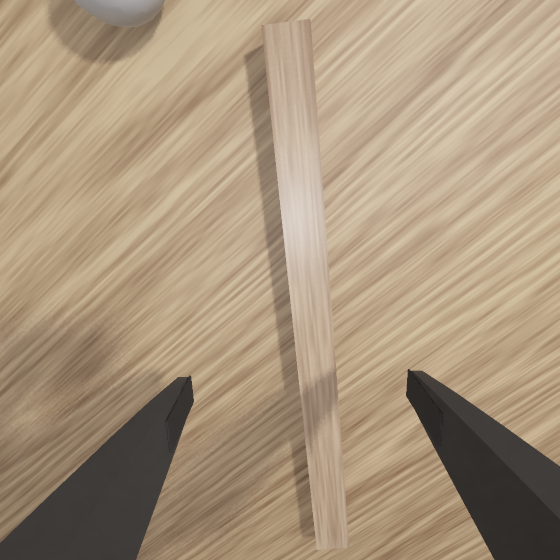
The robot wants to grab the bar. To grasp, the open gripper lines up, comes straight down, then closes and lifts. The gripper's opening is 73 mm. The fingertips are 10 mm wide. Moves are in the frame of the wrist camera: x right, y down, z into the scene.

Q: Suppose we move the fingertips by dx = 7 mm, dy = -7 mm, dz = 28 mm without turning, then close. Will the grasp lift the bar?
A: No

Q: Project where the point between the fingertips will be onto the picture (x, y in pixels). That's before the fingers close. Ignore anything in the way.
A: (312, 346)

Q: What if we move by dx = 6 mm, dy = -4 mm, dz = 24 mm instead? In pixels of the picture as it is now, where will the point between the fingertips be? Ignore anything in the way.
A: (310, 356)

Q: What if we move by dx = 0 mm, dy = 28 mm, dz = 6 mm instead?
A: (298, 457)

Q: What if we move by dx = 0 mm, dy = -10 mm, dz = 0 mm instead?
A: (299, 356)

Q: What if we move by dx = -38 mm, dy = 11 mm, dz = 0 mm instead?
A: (187, 416)

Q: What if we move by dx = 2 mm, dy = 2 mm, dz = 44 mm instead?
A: (298, 359)

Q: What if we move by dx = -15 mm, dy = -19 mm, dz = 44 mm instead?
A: (263, 315)

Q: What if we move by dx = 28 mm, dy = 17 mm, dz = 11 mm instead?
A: (372, 421)
